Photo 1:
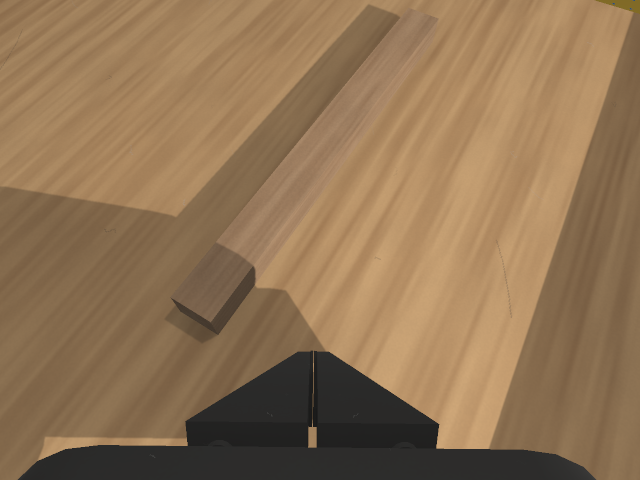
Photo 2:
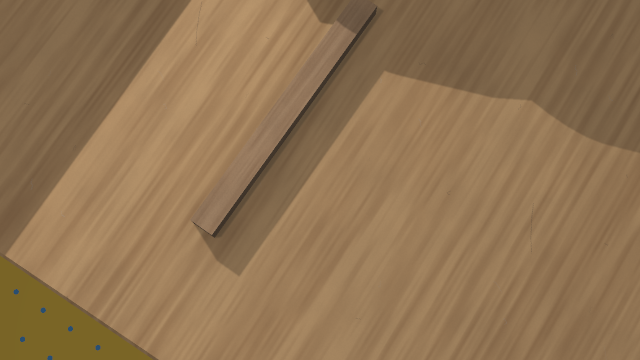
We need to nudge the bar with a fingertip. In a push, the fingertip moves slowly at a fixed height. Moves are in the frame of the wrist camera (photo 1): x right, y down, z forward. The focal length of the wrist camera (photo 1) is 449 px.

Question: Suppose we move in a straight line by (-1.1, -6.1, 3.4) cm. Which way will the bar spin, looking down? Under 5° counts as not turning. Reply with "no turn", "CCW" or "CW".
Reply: CW
